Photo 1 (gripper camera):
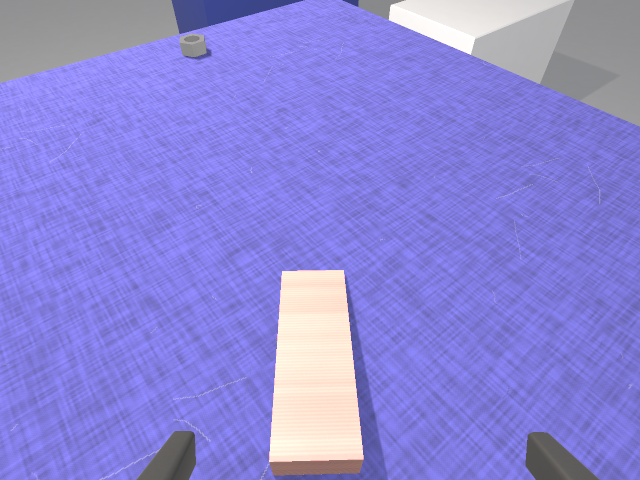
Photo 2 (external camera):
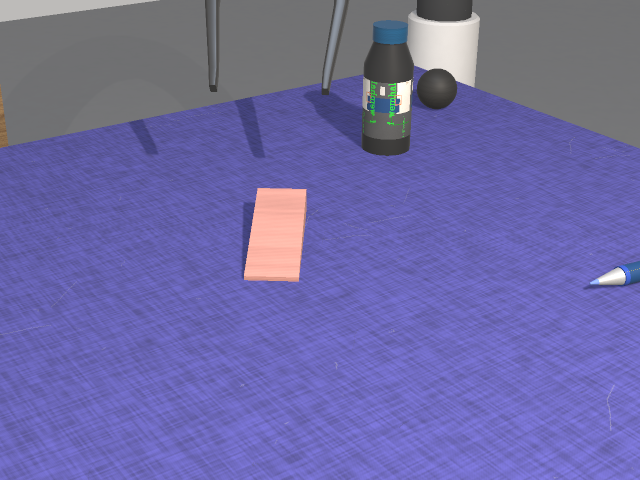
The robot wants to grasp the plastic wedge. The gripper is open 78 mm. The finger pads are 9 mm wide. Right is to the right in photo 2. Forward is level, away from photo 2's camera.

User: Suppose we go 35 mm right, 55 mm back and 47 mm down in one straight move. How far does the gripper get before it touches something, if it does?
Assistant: All the way
